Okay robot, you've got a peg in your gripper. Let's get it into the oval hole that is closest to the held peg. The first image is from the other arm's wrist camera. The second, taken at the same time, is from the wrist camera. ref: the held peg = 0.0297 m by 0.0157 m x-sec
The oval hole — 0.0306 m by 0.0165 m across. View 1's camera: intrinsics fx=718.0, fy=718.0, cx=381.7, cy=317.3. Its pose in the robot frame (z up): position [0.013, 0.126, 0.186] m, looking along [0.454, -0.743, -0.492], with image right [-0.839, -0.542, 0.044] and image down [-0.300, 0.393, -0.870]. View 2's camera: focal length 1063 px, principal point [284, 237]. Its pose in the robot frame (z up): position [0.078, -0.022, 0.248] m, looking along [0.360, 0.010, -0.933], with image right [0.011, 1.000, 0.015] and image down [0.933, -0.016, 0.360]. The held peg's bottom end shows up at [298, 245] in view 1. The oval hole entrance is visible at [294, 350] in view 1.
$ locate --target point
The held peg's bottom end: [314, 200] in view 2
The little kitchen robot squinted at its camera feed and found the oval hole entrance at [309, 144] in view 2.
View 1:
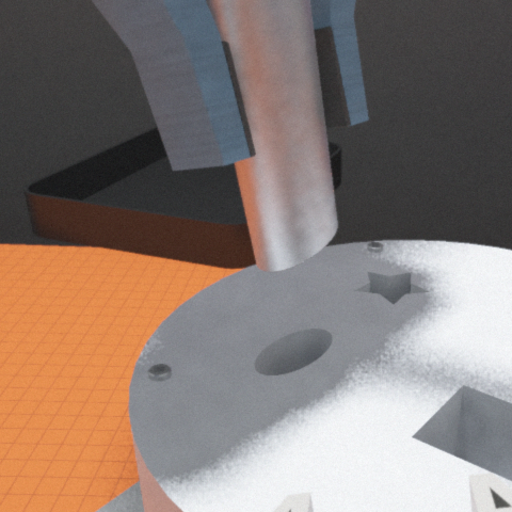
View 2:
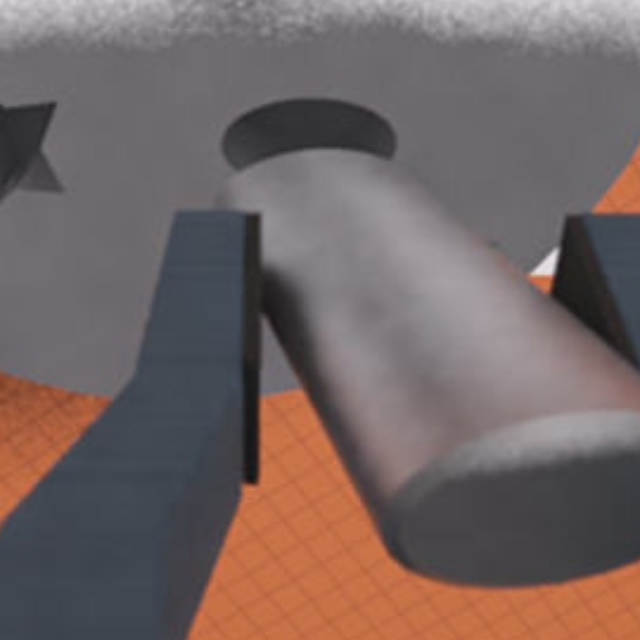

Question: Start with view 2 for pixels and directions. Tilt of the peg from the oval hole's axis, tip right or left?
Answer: left

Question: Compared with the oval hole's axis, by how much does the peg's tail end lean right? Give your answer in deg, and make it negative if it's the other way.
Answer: 12

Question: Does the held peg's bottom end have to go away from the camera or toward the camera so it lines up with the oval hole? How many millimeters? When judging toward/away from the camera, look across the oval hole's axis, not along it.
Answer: away, 1.8 mm

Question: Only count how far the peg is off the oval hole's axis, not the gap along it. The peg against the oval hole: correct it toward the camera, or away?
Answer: away

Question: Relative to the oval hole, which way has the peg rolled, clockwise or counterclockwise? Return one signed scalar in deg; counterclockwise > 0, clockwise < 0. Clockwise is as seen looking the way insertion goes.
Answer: -1

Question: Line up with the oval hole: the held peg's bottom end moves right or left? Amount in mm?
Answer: right, 0.3 mm

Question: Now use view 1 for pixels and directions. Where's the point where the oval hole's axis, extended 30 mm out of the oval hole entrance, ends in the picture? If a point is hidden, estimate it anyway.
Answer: [293, 259]

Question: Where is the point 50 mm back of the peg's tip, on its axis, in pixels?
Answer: [268, 65]

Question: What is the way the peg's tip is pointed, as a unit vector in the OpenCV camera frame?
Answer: [0.07, 0.76, 0.64]

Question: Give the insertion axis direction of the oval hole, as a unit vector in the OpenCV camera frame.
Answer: [-0.04, 0.87, 0.49]

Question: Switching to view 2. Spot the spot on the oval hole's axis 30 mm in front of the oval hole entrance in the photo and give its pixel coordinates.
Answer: [316, 201]

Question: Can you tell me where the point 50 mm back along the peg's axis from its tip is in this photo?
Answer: [442, 356]

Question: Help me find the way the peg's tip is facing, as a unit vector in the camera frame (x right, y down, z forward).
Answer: [-0.23, -0.34, 0.91]

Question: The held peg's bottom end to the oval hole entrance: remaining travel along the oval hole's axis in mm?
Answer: 34.5 mm

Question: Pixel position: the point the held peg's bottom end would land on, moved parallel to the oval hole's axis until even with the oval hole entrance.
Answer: [306, 135]

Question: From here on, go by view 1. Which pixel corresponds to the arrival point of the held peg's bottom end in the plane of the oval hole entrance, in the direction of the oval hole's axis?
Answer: [300, 351]

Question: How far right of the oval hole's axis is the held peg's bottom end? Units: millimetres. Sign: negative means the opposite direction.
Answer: 1.6

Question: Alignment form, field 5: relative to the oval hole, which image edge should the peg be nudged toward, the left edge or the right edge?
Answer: Left edge
